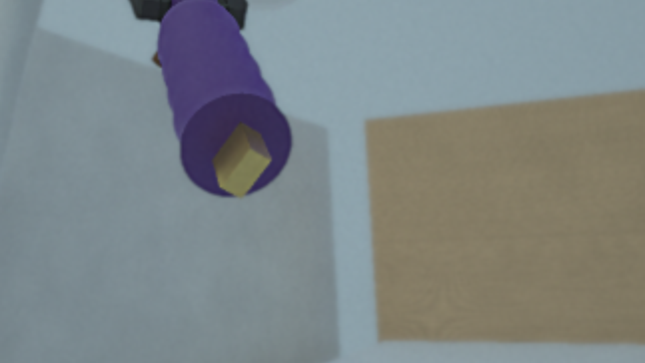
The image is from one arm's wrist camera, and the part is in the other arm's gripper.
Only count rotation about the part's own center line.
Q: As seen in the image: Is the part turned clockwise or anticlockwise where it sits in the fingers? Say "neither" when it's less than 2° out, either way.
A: Clockwise
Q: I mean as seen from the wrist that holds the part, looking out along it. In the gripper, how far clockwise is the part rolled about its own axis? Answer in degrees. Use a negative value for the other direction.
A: -27
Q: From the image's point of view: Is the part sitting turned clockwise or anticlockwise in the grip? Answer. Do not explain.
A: Clockwise
